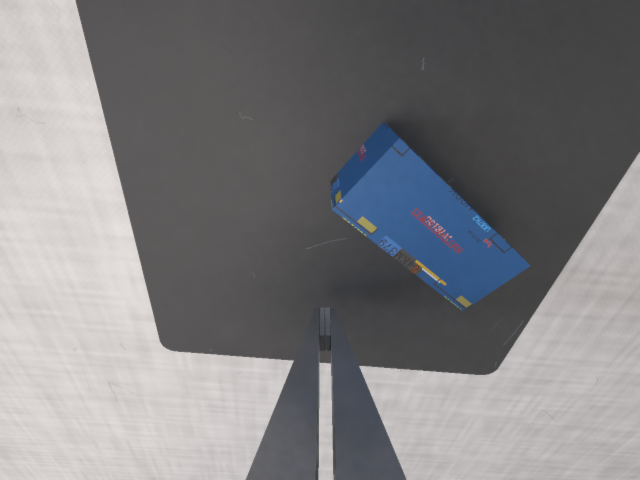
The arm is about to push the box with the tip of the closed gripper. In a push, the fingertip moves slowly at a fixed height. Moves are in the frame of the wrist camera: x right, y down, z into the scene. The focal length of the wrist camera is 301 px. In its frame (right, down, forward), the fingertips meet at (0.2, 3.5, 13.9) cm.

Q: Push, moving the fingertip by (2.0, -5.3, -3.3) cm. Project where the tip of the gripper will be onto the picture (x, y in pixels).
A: (383, 187)

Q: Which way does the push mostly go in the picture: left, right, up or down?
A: up

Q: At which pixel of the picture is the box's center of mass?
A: (425, 221)

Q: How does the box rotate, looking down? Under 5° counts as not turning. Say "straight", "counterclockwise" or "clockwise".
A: clockwise
